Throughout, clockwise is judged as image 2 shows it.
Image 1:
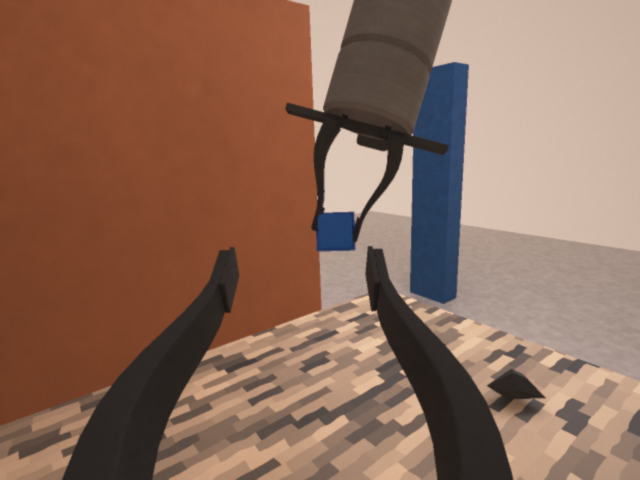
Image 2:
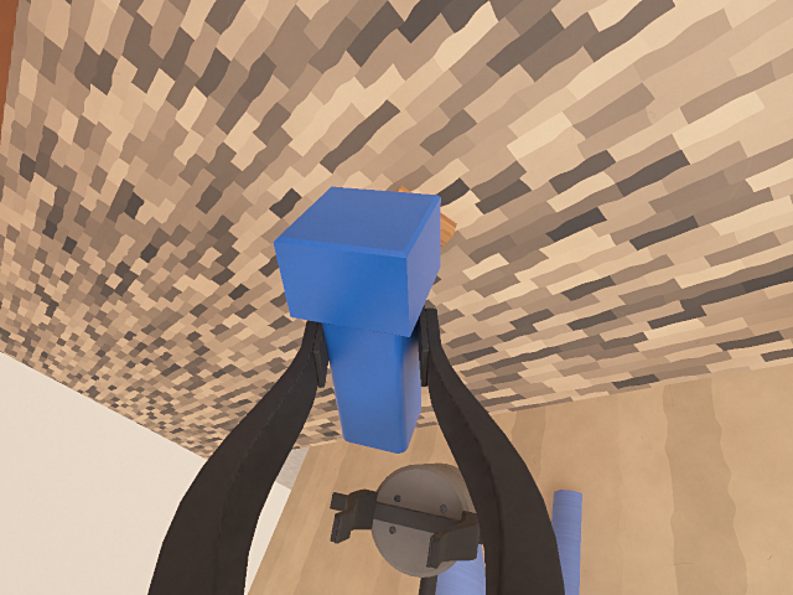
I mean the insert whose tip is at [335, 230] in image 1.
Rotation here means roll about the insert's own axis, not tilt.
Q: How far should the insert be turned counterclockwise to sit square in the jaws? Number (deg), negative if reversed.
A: +18

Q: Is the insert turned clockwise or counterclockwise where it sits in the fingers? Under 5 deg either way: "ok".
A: Clockwise
